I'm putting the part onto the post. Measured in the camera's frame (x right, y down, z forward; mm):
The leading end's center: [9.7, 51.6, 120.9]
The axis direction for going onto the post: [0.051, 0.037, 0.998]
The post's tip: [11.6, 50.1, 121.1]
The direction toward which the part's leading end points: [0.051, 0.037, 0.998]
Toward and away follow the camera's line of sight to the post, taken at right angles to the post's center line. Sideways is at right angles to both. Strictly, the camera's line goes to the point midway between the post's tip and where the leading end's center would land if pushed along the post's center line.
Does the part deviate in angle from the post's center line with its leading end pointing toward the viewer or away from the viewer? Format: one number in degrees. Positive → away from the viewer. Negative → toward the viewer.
0
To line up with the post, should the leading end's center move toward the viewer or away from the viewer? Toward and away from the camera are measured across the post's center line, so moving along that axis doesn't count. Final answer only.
Toward
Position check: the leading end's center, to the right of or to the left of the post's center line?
Left
